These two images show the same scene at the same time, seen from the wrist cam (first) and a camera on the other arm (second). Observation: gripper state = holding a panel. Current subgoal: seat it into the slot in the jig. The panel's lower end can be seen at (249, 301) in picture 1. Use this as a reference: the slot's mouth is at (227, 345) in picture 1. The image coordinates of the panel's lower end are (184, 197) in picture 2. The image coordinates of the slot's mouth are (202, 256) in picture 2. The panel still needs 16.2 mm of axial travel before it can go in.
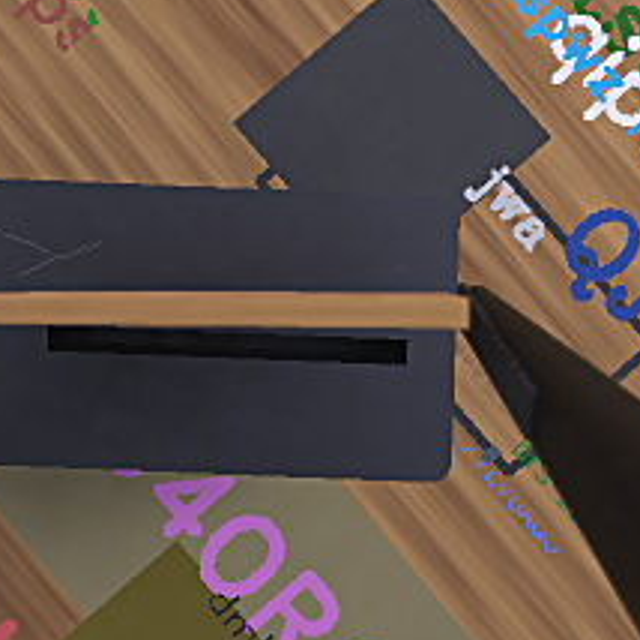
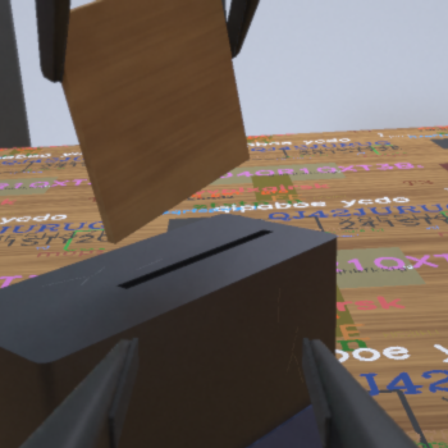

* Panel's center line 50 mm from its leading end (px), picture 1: (182, 309)
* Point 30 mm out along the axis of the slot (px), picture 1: (232, 361)
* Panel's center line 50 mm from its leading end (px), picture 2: (144, 24)
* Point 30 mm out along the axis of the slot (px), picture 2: (195, 155)
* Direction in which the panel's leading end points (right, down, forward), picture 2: [0.19, 0.85, 0.50]
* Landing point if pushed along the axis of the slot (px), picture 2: (188, 249)
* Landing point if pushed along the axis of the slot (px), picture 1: (244, 298)

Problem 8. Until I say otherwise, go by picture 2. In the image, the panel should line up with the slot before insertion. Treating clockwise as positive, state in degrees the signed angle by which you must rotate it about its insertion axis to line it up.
+2°

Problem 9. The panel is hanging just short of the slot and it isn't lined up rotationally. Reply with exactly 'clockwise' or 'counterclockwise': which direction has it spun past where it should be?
counterclockwise

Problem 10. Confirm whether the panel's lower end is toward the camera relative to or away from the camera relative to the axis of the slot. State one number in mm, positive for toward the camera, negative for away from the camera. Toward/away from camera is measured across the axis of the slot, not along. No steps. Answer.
-7.9

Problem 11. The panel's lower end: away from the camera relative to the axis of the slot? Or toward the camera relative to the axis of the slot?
Away

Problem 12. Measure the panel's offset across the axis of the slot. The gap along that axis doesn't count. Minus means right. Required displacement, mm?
-3.9 mm

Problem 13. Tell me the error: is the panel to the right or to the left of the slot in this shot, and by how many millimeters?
To the left, 3.9 millimeters

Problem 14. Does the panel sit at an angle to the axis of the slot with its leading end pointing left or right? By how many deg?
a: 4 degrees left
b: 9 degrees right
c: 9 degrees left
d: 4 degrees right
b

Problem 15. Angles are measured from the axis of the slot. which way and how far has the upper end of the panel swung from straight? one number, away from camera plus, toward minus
-8°
